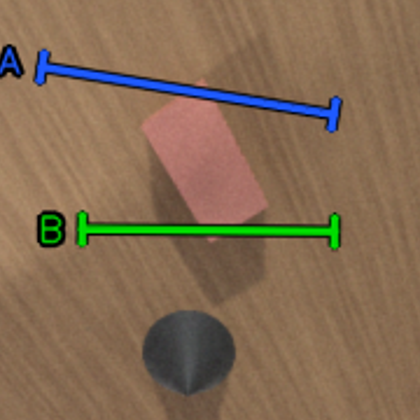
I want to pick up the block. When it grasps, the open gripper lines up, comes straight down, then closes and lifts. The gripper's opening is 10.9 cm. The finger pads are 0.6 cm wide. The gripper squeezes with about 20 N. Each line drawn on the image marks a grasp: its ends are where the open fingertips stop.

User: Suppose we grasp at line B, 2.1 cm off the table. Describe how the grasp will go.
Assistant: The fingers miss it, and close on air.
